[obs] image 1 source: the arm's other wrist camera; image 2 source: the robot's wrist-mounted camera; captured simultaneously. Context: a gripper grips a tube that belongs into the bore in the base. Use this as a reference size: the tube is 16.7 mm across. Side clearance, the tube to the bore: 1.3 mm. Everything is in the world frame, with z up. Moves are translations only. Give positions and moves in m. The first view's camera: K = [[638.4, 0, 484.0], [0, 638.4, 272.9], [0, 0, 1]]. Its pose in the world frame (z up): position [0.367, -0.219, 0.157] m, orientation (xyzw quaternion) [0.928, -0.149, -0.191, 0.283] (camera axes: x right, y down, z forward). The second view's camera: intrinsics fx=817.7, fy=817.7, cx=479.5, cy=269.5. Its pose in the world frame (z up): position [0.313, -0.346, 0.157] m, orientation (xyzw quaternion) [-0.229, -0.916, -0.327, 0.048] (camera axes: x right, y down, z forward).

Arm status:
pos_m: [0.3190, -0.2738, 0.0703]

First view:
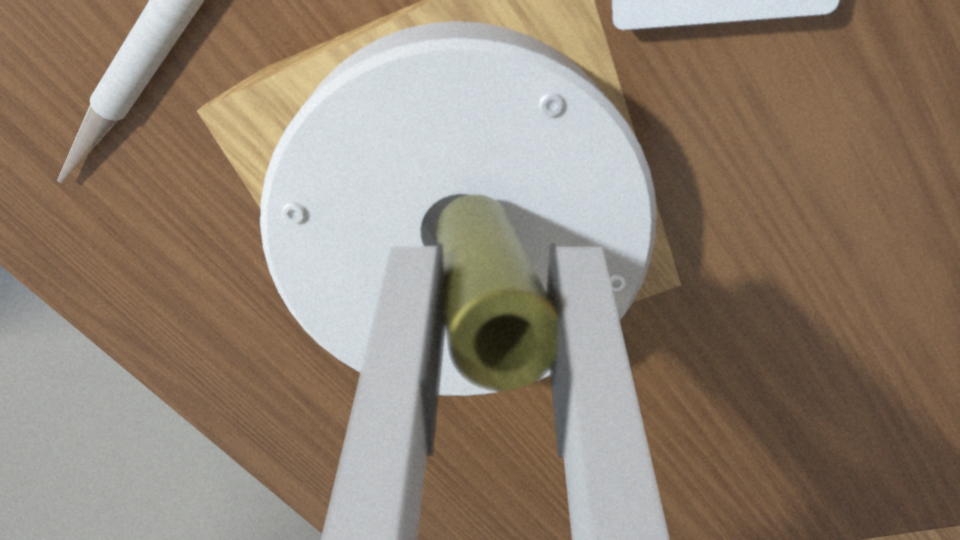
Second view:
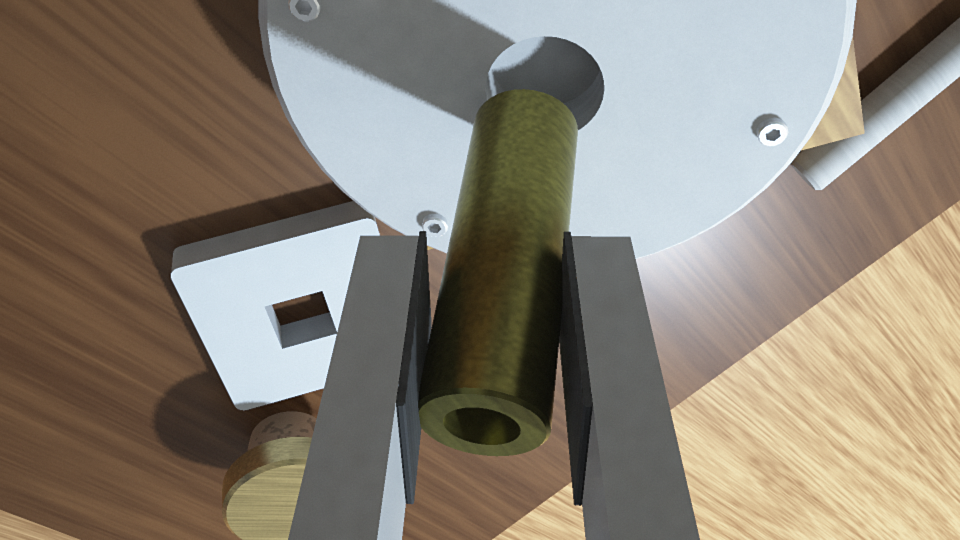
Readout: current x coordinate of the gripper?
0.3190

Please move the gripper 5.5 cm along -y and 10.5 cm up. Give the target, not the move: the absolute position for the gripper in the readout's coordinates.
[0.3190, -0.3288, 0.1753]

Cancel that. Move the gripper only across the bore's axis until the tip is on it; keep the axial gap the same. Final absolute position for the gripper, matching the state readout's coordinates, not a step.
[0.3154, -0.2759, 0.0716]
